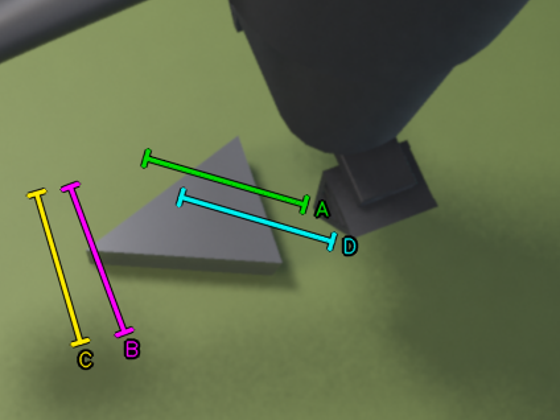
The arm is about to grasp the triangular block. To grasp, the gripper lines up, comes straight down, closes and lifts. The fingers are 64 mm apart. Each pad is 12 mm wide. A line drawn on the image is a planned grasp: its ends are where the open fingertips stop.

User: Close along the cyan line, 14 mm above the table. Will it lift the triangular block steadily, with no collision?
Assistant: No
